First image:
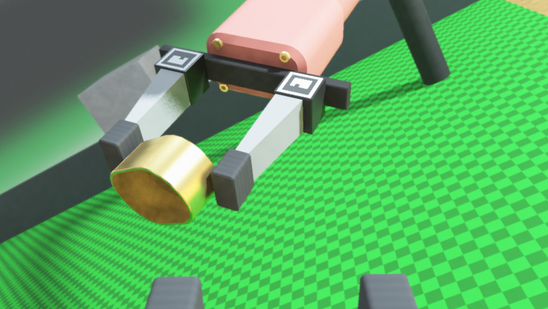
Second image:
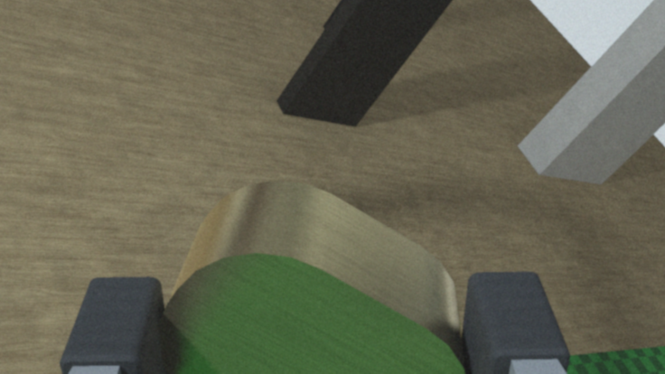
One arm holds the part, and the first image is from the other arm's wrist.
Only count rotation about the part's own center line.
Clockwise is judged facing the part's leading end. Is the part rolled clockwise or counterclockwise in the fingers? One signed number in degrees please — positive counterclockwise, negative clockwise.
32
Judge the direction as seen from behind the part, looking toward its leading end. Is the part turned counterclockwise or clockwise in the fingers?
clockwise
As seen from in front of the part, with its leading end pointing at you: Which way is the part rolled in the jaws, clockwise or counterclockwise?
counterclockwise
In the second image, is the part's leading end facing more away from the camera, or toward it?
away
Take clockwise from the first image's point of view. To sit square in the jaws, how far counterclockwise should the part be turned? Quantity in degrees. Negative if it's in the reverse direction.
-32
